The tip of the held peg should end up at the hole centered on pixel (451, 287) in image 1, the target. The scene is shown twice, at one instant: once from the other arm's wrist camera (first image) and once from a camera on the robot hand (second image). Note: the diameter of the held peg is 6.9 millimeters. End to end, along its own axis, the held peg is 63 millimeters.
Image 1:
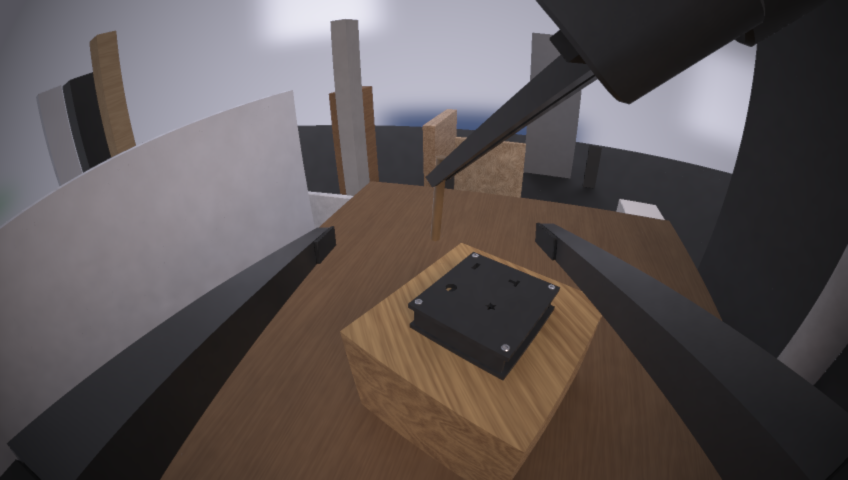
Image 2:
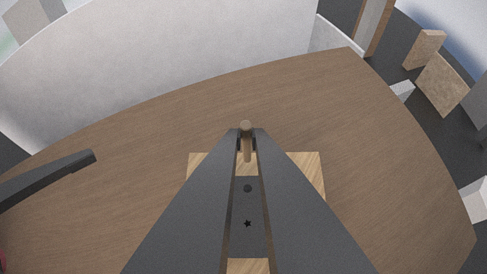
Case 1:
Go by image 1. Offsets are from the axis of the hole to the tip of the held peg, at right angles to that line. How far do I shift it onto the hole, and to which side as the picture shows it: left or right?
12.1 mm to the right

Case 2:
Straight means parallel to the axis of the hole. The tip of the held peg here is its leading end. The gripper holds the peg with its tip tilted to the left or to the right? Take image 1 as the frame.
The tip is tilted to the left.

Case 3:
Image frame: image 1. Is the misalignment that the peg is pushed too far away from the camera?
Yes

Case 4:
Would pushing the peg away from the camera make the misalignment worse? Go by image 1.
Yes

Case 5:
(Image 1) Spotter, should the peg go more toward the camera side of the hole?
Yes

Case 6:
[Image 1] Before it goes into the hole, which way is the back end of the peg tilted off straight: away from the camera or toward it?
The back end is tilted 4° toward the camera.
